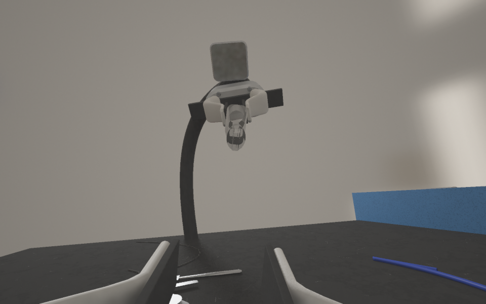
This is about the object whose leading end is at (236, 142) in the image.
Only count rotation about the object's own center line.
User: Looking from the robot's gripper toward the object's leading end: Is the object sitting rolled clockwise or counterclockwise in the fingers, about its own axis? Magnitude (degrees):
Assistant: counterclockwise, 16 deg
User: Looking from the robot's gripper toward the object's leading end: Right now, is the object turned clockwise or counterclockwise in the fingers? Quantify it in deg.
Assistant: counterclockwise, 16 deg
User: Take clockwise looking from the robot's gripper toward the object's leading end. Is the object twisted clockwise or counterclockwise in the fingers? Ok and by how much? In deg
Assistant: counterclockwise, 16 deg
